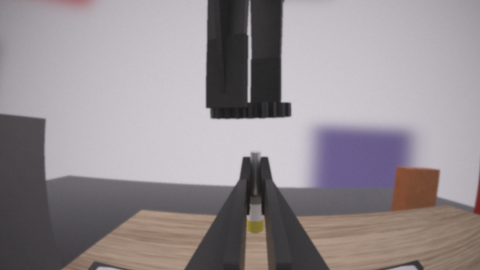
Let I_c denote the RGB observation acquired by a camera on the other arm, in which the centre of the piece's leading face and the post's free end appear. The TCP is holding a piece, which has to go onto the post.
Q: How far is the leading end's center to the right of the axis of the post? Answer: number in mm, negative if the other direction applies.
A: -3
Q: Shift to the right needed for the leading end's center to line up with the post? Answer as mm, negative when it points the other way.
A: 3
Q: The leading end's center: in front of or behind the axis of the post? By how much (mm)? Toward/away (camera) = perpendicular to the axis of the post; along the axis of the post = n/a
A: Unclear from this view: probably between 8 mm in front and 8 mm behind. I'd look again from closer, or from another side.
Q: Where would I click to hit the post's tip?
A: [255, 151]
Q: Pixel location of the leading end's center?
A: [250, 116]
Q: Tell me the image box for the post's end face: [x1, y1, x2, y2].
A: [250, 150, 260, 152]
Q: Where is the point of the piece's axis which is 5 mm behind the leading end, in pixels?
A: [250, 109]
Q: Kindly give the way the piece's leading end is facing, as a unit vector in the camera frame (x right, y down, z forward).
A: [0.02, 0.97, 0.25]
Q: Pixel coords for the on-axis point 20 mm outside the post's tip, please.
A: [255, 123]
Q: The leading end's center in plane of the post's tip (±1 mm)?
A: no
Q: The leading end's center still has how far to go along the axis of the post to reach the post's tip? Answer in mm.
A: 25 mm
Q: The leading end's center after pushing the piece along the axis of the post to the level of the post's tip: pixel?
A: [250, 152]
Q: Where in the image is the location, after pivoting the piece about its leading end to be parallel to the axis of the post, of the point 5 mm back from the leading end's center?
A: [250, 109]
